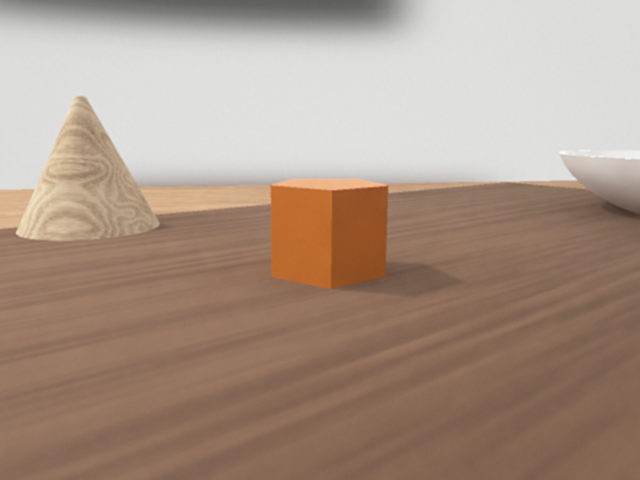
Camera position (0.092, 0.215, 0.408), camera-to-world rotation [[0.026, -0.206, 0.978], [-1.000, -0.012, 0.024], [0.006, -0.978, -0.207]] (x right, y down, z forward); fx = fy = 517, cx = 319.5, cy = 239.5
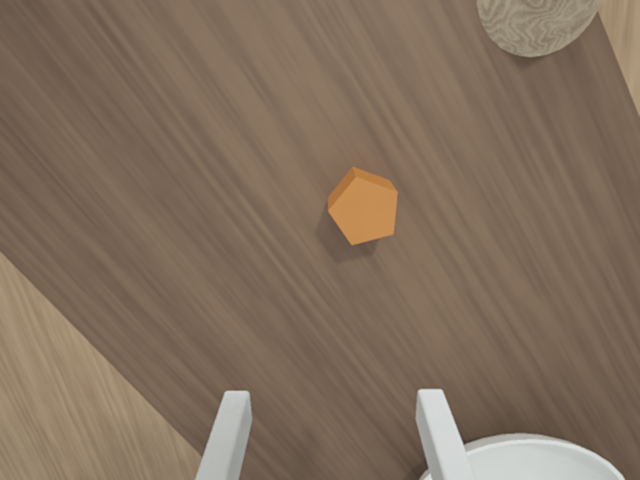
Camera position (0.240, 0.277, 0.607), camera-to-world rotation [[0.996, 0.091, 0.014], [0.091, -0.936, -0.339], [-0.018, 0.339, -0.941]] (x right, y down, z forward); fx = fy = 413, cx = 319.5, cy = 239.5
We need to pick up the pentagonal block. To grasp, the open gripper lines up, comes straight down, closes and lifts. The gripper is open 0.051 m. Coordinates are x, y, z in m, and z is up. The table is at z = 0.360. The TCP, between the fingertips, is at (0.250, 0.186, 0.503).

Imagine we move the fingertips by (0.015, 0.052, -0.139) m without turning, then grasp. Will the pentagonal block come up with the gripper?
No

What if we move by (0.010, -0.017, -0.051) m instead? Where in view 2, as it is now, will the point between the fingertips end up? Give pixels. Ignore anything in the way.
(350, 354)

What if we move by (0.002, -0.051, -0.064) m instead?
(324, 393)
